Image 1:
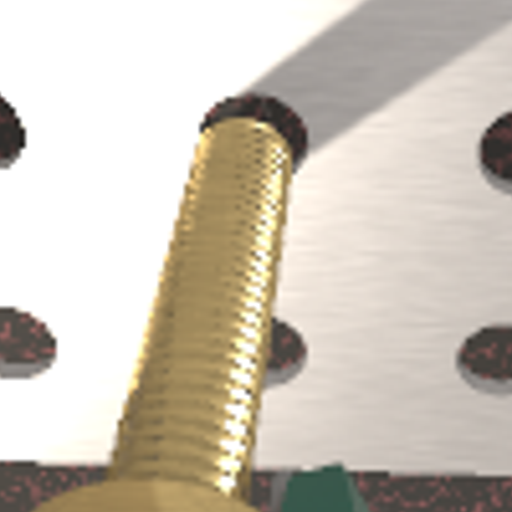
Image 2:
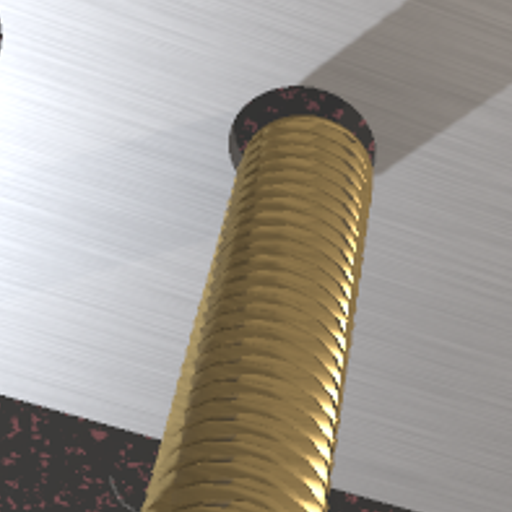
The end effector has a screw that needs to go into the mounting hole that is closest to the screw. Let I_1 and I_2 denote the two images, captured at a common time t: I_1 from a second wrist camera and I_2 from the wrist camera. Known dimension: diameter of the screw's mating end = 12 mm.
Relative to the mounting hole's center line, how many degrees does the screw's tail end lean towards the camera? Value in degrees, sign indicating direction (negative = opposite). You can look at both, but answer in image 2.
0.2
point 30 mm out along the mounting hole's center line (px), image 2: x=256, y=359
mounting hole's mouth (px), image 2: x=302, y=150
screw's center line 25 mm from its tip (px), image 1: x=217, y=290
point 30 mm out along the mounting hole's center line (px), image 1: x=222, y=297
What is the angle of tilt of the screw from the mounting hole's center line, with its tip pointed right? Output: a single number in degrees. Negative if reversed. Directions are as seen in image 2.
0.1
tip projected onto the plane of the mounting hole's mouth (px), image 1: x=247, y=143
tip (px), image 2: x=307, y=169
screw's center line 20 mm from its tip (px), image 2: x=279, y=304
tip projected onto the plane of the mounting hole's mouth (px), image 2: x=312, y=149
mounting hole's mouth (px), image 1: x=253, y=141
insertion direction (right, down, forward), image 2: [-0.02, -0.56, 0.83]
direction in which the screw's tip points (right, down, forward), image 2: [-0.02, -0.55, 0.83]
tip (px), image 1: x=244, y=158
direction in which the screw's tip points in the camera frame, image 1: [-0.02, -0.55, 0.83]
